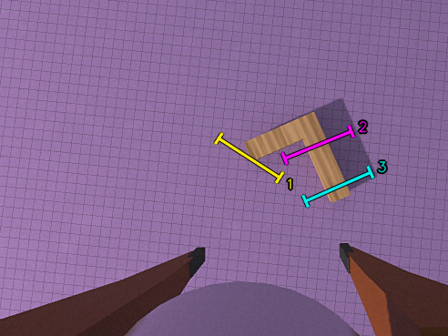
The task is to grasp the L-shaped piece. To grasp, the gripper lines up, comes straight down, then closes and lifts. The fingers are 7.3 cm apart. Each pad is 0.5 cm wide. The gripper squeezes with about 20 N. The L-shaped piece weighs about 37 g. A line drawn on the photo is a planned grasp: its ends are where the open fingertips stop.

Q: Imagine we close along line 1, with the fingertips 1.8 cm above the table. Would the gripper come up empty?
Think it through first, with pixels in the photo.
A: Open fingertips: (218, 138) and (279, 177)
Way in: clear.
The fingers overlap it by 0.2 cm from their tips.
They meet a corner or a slope.
That's too steep for friction to hold.
Answer: Yes.
